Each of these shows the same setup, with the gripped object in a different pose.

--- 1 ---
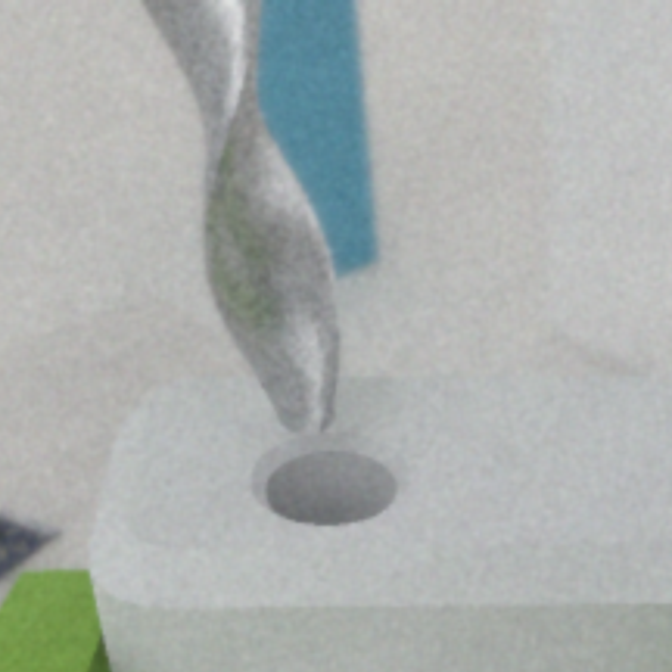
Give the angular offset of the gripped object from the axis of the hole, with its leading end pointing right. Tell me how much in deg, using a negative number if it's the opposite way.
9

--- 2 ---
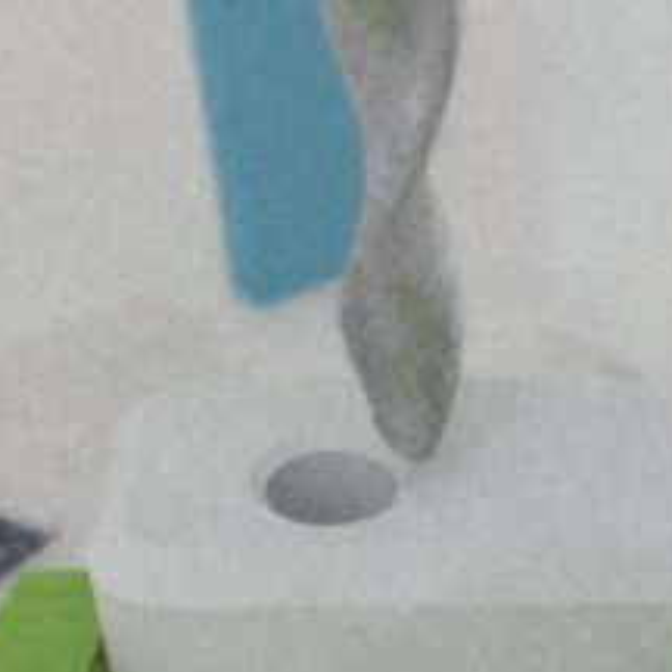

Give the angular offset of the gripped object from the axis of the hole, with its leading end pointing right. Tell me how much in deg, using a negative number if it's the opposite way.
0

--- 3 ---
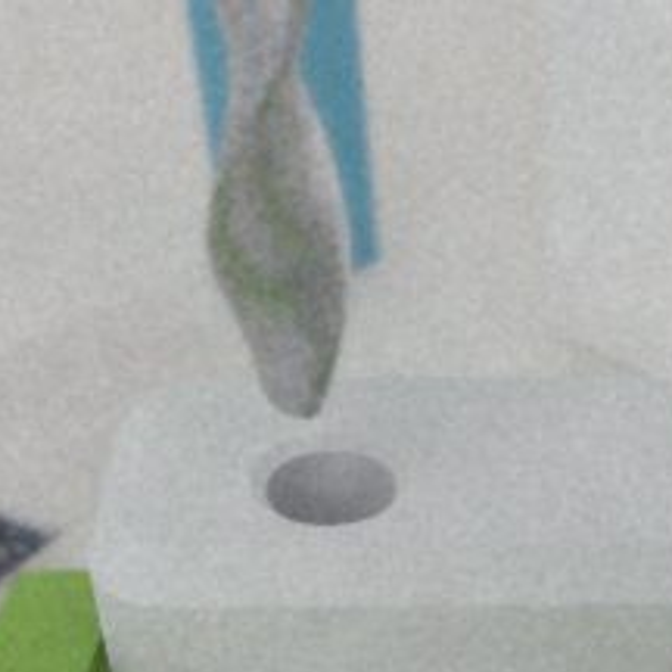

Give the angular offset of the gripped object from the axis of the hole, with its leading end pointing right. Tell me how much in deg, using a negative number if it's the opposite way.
0

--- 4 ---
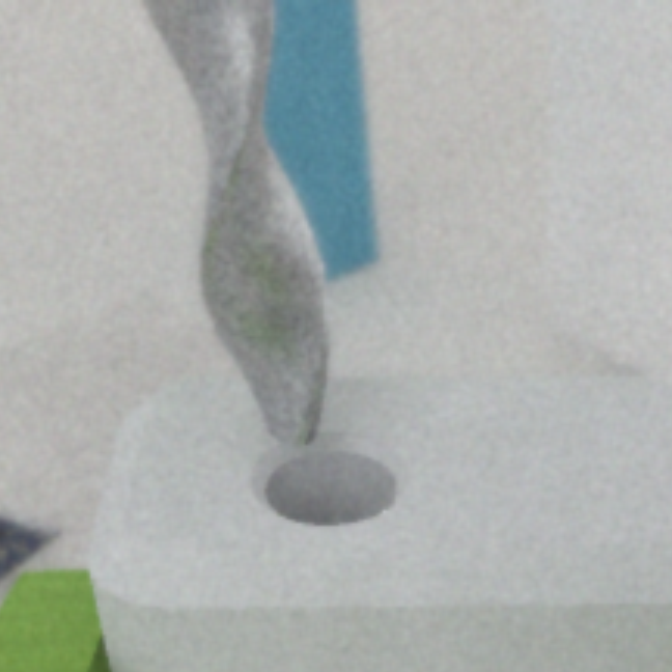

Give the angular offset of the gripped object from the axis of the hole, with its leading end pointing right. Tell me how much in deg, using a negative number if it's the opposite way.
6

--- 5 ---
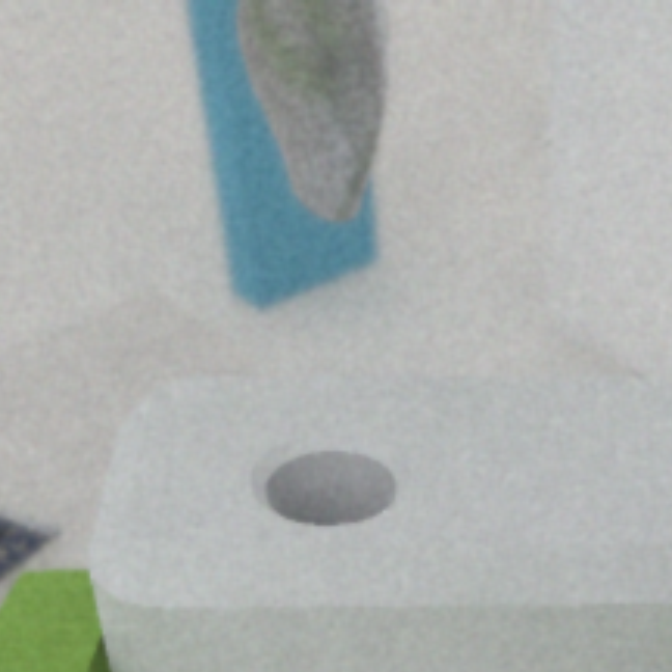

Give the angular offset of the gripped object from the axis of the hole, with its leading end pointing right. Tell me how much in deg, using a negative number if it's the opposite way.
0

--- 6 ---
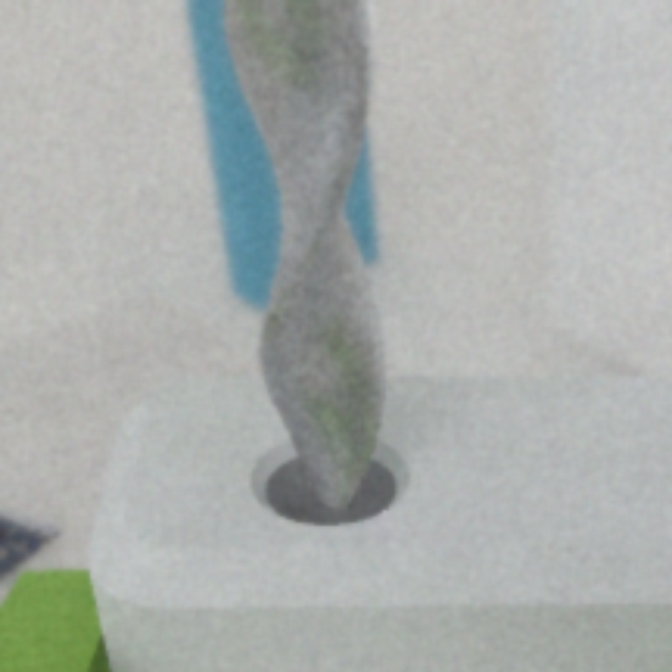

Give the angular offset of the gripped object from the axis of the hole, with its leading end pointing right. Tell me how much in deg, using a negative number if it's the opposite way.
0

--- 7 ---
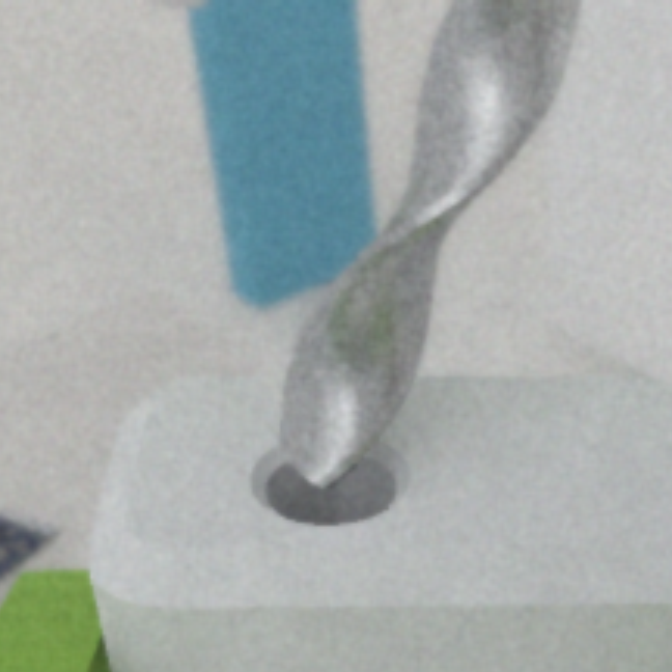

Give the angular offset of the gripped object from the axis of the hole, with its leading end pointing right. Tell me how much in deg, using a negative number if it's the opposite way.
-29
